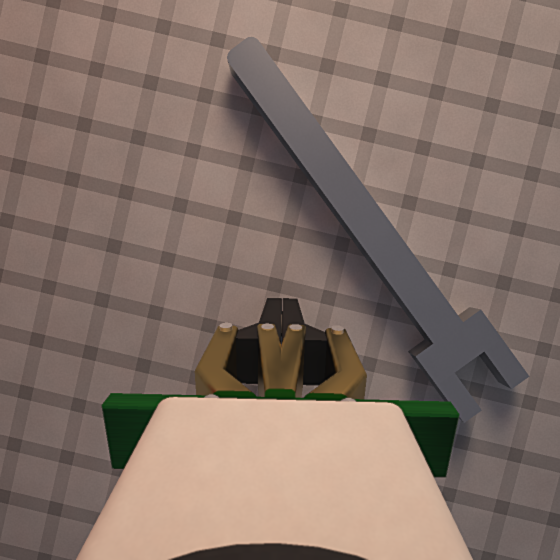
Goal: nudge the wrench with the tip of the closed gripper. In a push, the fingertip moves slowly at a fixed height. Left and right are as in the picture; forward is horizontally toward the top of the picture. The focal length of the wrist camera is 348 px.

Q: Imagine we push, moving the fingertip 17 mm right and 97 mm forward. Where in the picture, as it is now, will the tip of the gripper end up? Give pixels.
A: [317, 109]

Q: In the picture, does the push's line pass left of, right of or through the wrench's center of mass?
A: Left of it

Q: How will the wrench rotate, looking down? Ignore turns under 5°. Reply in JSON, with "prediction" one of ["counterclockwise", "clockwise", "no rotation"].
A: {"prediction": "clockwise"}
